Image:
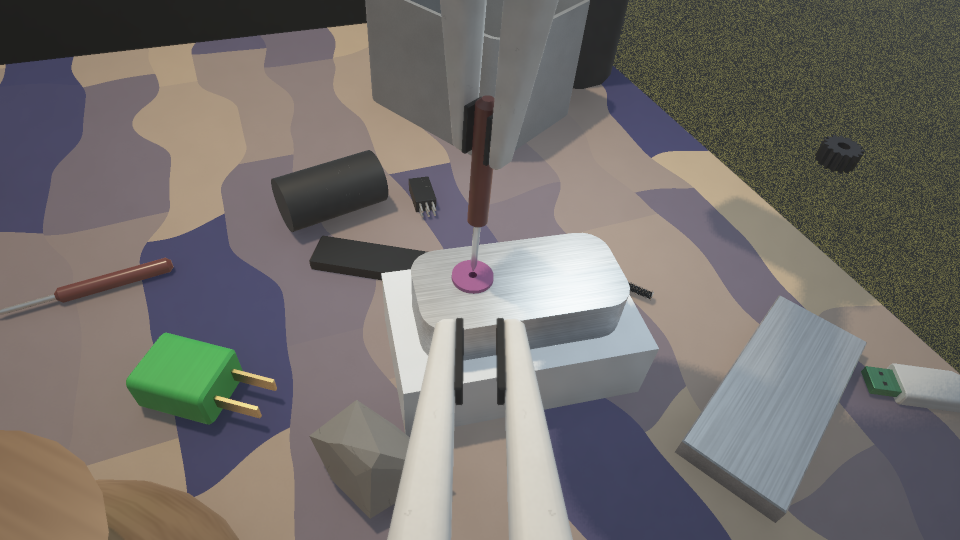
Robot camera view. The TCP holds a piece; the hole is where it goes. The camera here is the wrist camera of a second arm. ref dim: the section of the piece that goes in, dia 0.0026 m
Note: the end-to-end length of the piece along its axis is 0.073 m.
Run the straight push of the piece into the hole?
Yes. It's lined up and straight, so guide it straight in.
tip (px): [473, 271]
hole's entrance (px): [472, 274]
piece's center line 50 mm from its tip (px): [482, 163]
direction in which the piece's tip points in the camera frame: [-0.07, 0.69, 0.72]
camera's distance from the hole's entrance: 22.4 cm
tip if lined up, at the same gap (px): [473, 271]
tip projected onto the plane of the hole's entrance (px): [472, 274]
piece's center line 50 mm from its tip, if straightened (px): [482, 163]
